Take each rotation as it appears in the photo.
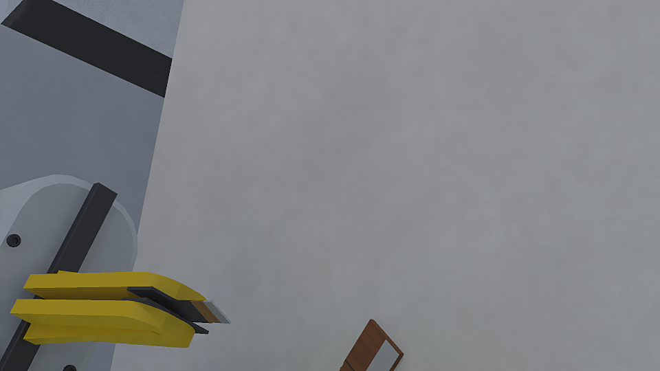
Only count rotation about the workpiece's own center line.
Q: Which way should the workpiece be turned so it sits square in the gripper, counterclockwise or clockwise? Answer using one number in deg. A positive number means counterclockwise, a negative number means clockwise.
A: 17
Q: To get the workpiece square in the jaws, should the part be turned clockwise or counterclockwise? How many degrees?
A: counterclockwise, 17°
